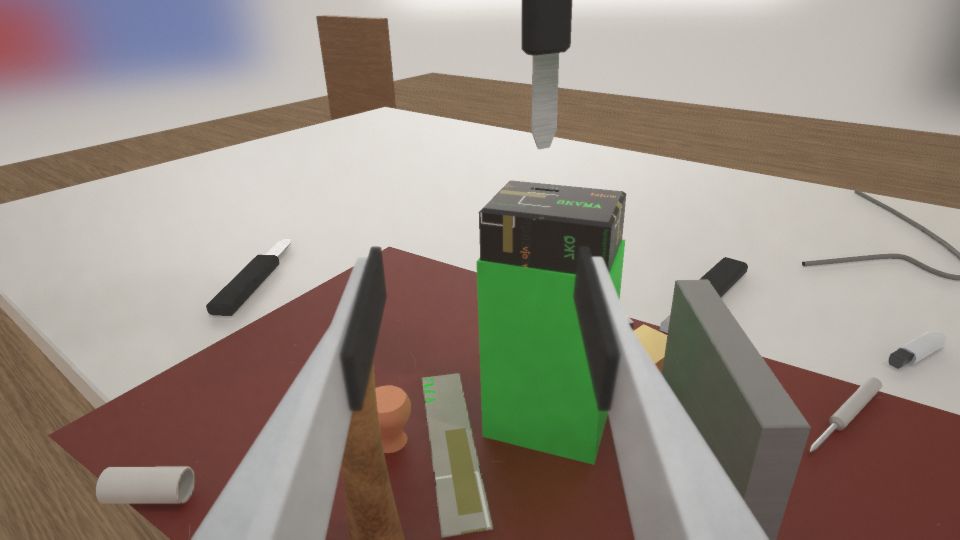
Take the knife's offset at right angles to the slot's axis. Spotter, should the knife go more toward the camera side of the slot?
No

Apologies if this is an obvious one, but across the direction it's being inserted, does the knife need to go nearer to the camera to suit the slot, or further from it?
further

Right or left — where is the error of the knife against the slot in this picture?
Left
